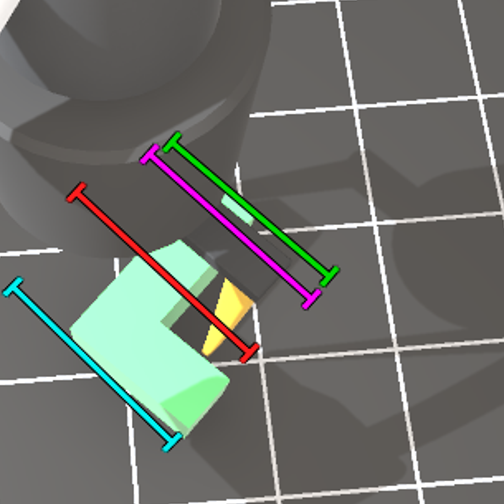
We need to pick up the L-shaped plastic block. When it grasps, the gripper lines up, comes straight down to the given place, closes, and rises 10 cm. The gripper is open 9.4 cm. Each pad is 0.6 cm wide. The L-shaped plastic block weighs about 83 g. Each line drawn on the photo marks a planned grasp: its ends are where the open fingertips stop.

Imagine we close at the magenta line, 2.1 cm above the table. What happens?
It's held firmly, and lifts cleanly.
